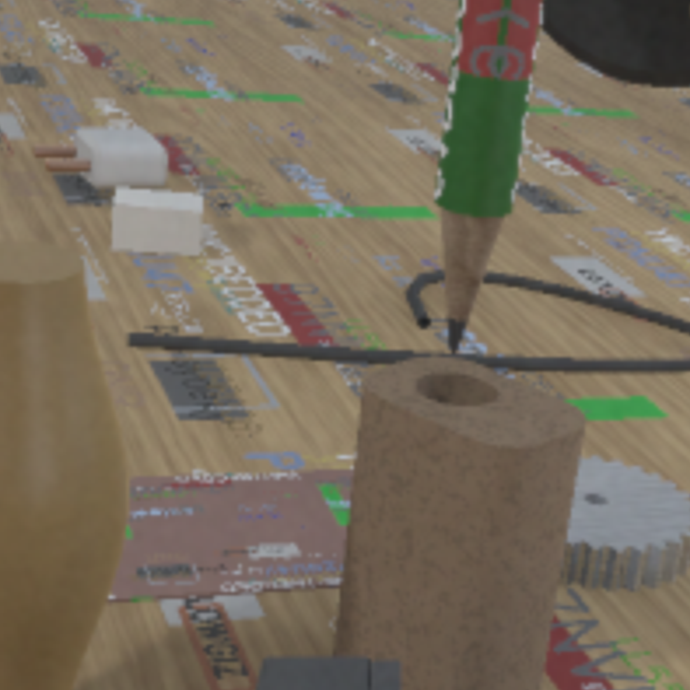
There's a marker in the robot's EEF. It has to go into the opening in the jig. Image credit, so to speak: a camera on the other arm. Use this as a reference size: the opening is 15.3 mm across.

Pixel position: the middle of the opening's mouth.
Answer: [456, 389]
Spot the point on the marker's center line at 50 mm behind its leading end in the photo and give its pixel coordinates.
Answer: [491, 74]
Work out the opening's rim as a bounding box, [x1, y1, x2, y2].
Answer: [414, 373, 498, 406]
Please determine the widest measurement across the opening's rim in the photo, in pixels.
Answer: 85 px
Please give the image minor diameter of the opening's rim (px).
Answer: 32 px
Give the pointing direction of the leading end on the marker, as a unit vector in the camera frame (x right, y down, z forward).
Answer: [-0.14, 0.91, 0.39]
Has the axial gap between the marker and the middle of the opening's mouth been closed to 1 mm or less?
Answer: no
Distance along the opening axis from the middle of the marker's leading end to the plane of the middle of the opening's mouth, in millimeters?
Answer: 7 mm
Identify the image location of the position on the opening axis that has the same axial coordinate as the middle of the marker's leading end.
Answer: [461, 353]
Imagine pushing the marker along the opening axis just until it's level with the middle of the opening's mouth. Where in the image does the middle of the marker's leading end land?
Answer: [448, 386]
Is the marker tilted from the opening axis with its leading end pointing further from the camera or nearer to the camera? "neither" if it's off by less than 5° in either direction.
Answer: neither
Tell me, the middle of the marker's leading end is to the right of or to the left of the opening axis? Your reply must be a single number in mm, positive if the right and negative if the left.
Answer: -1
